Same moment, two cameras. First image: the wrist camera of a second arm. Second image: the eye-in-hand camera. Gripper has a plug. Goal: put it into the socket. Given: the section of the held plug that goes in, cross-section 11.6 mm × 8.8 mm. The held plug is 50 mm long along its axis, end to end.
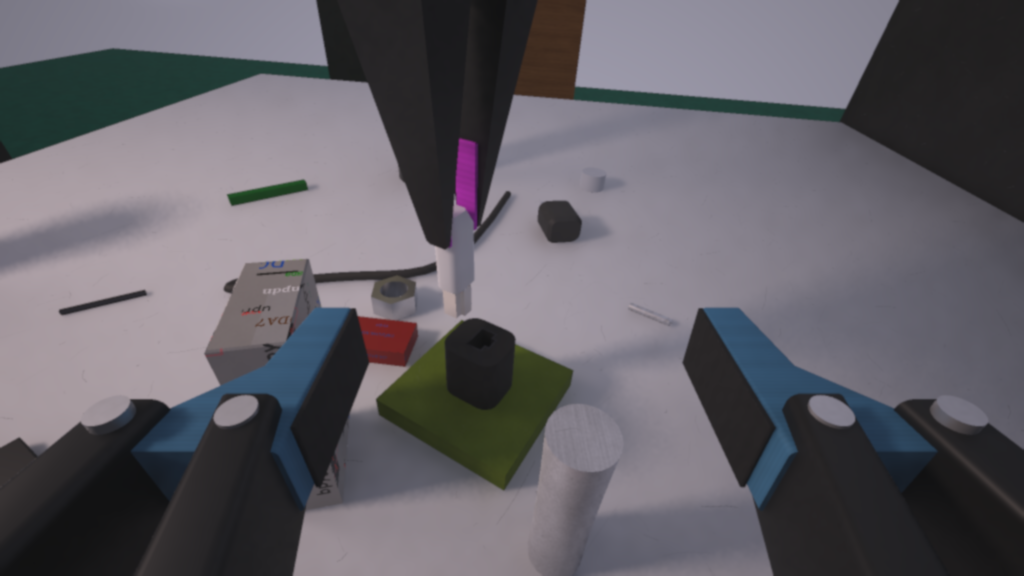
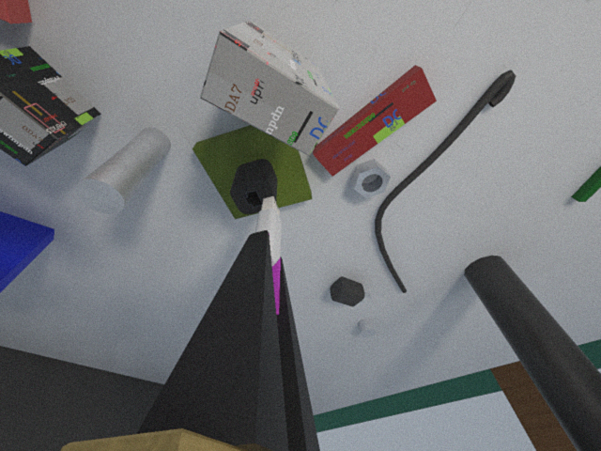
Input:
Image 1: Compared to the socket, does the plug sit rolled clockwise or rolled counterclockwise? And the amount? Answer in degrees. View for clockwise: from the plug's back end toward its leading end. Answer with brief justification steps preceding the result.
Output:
Across its leading end, its midline runs from [450, 305] to [466, 312]
Matched to the socket, that would run from [450, 305] to [466, 312]
So it's rolled about 0°
Answer: 0°
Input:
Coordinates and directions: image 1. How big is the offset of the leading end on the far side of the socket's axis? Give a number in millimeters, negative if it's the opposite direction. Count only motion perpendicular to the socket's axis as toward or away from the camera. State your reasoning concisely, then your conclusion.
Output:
Image 1: leading end at [458, 309], socket at [481, 339]
Image 2: leading end at [271, 204], socket at [254, 199]
Let g be the gap along the axis, d the offset away from image 1's camera, and s the offset to the right in image 1
s ≈ -10.4 mm
In image 1 it looks 13.3 mm out along the axis: 0.73 g + 0.69 d + 0.02 s = 13.3
In image 2 it looks 11.4 mm across the axis (right is positive): 0.91 d - 0.41 s = 11.4
Solving: g = 11.1 mm, d = 7.8 mm
Answer: 7.8
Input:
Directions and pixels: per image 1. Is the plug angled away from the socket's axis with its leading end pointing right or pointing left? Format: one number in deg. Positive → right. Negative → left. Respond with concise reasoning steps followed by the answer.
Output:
Leading end at [458, 309]
30 mm back along its center line: [455, 253]
If it were straight, that would be at [457, 252]
The difference has a component of 1.9 px left
At about 2.47 px/mm, that's 1.9 / 2.47 = 0.8 mm
Its back end leans asin(0.8 / 30) = 2° that way, so its leading end points right
Answer: 2
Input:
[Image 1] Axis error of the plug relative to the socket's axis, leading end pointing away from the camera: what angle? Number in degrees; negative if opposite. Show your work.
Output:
Leading end at [458, 309]
30 mm back along its center line: [455, 253]
If it were straight, that would be at [457, 252]
The difference has a component of 1.4 px towards the camera
At about 1.31 px/mm, that's 1.4 / 1.31 = 1.1 mm
Its back end leans asin(1.1 / 30) = 2° that way, so its leading end points away from the camera
Answer: 2
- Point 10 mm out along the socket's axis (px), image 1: [481, 322]
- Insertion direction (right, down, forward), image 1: [-0.06, 0.80, 0.59]
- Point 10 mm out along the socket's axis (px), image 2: [253, 207]
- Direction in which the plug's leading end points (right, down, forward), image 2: [-0.03, -0.62, 0.78]
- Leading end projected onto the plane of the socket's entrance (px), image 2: [272, 194]
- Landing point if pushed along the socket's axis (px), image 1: [458, 327]
